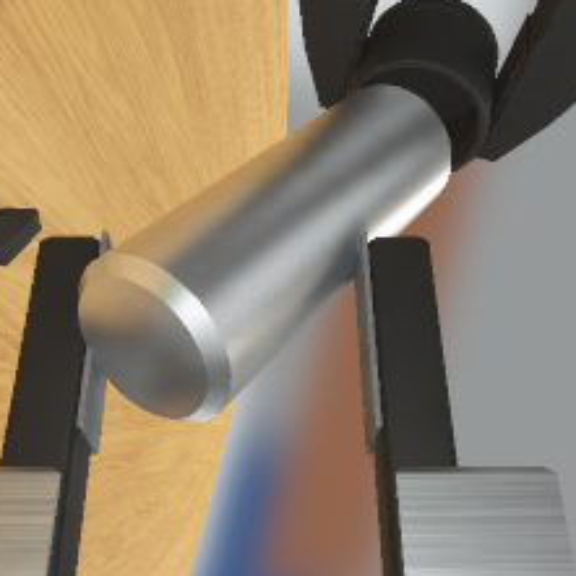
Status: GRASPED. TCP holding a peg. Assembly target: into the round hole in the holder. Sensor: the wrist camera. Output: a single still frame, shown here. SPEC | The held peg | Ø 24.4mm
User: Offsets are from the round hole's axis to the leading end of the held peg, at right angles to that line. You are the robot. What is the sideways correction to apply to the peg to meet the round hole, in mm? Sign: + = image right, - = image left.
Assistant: +2.5 mm

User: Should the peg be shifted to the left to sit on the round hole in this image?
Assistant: No

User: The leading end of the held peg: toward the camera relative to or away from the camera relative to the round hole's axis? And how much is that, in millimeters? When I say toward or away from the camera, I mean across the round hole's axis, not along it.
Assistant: toward, 1.5 mm

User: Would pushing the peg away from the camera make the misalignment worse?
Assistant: No

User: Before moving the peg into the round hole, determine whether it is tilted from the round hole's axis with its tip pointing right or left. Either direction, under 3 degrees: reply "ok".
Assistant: right

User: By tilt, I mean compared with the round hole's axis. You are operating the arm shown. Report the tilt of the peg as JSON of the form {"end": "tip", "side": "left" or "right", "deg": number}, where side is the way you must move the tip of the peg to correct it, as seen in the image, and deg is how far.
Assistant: {"end": "tip", "side": "left", "deg": 18.5}

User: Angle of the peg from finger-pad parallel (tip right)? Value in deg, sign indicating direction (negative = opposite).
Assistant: 33.0

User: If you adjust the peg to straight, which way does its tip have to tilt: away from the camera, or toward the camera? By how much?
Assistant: Toward the camera, 11.0 degrees

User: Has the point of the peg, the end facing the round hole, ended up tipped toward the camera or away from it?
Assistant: Away from it

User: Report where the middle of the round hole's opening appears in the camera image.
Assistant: [412, 124]

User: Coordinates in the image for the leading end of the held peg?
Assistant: [393, 146]

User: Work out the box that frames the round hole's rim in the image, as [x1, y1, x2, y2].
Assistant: [348, 67, 479, 175]

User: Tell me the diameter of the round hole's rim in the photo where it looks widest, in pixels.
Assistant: 131 px

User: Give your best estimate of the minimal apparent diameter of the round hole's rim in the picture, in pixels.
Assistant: 107 px

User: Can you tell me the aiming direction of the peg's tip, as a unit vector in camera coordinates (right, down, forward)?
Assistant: [0.54, -0.46, 0.70]

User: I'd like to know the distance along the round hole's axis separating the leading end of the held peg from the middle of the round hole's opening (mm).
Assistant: 9.8 mm

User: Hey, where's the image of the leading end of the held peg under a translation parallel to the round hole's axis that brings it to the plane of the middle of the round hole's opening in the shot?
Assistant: [401, 115]

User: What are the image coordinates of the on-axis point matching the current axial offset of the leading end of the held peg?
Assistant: [404, 155]

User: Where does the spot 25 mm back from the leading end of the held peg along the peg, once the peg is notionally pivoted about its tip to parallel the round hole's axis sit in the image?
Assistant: [366, 238]
